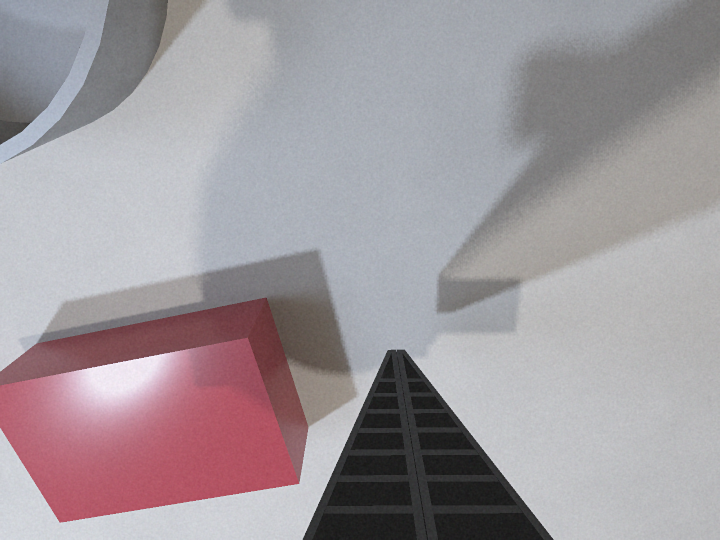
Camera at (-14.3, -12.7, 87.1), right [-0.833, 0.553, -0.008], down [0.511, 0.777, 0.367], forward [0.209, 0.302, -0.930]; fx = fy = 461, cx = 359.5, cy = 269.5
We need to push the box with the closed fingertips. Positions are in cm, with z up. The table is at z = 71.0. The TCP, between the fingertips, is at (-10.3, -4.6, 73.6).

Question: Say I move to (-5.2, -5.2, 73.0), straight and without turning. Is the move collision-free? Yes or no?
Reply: No
